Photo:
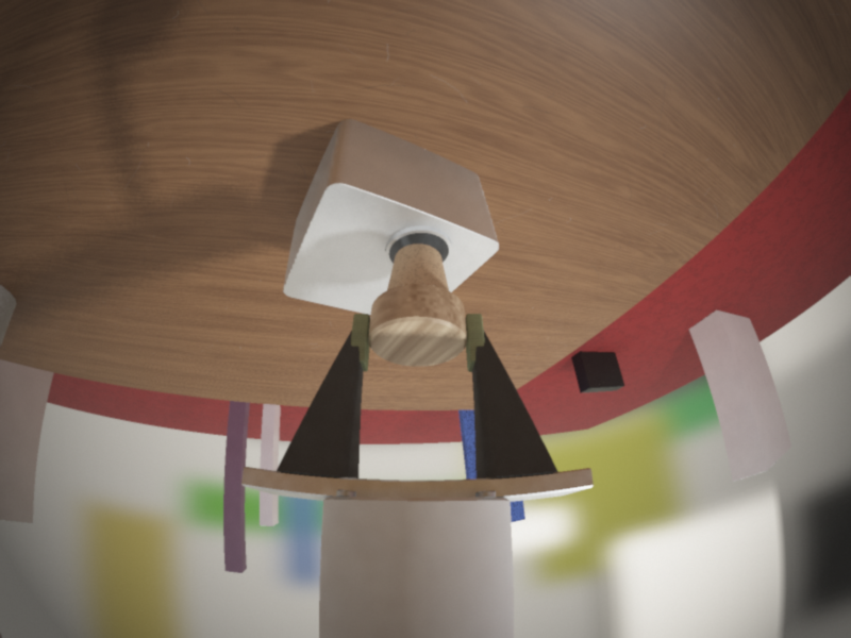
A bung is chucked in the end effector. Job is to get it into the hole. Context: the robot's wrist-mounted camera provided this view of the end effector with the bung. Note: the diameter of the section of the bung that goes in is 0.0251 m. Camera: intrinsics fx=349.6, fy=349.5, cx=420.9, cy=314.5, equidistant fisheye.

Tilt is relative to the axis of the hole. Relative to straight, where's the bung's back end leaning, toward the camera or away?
It's leaning toward the camera.

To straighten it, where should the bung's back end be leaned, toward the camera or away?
It should be leaned away from the camera.

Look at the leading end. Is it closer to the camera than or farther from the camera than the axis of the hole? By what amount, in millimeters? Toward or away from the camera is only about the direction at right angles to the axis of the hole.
farther, 0.7 mm

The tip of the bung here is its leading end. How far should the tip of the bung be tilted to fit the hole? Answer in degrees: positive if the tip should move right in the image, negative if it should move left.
-4°

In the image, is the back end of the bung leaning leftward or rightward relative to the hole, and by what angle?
Leftward, 4°

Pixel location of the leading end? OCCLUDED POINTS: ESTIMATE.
(418, 260)

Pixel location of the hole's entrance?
(419, 253)

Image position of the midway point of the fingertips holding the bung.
(417, 319)

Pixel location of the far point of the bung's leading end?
(419, 275)

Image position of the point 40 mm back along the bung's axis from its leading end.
(417, 343)

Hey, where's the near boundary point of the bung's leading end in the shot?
(416, 243)

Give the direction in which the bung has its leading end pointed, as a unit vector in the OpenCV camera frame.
[0.00, -0.83, 0.56]

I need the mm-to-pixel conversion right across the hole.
2.3

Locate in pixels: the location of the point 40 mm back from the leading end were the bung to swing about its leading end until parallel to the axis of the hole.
(426, 346)

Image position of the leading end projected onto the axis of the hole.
(419, 259)

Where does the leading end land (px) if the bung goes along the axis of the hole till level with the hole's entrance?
(417, 254)
